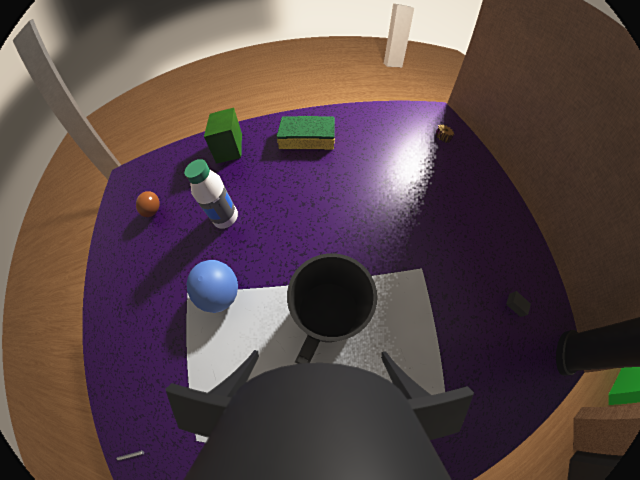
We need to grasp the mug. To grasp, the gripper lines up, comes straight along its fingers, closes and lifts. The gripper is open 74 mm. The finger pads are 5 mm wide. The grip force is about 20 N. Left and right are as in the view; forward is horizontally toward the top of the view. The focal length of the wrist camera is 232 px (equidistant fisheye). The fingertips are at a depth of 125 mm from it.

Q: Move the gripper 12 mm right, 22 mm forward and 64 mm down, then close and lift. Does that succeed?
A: No

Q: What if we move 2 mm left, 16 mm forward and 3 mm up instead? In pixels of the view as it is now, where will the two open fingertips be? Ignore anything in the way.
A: (255, 328) and (378, 329)

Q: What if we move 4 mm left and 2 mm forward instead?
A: (252, 349) and (374, 352)

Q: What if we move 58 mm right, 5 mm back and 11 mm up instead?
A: (359, 364) and (471, 349)

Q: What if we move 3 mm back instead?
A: (258, 358) and (381, 359)
